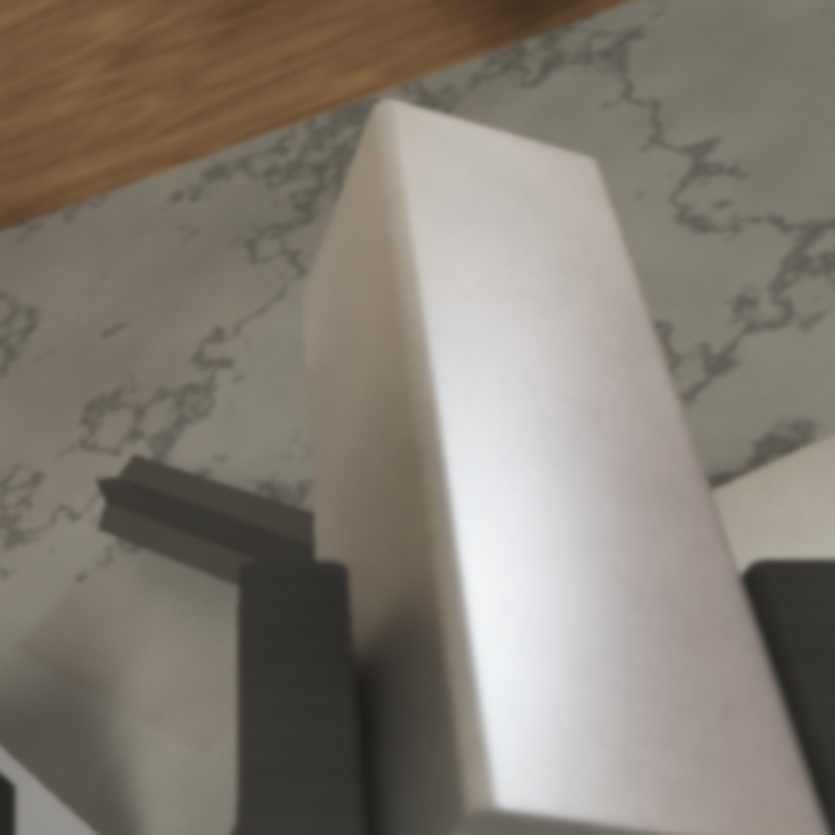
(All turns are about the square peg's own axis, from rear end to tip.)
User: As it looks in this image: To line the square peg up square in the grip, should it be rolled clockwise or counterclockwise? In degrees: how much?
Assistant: 16.2 degrees counterclockwise
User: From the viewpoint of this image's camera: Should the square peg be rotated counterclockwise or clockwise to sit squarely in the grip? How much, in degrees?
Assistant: 16.2 degrees counterclockwise
